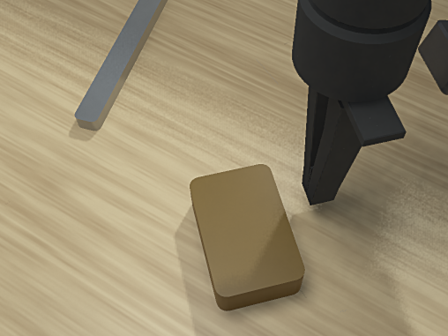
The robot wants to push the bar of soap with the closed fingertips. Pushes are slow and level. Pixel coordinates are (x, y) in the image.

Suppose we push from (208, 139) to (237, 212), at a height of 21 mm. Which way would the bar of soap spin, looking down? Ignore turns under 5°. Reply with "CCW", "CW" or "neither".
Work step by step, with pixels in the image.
In the image, it goes mostly down.
The center of mass is at (244, 234).
The push's line passes through the center of mass.
Pushing down, through the center of mass, slides it with almost no turn.
Answer: neither
